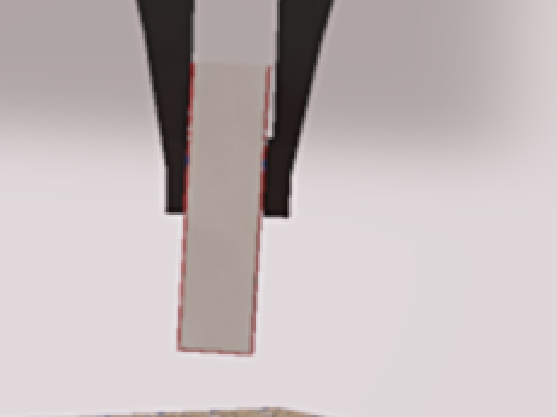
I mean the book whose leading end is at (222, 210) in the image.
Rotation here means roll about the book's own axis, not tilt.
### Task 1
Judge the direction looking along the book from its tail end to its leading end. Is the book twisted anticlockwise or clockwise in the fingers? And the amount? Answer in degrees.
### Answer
Anticlockwise, 1°
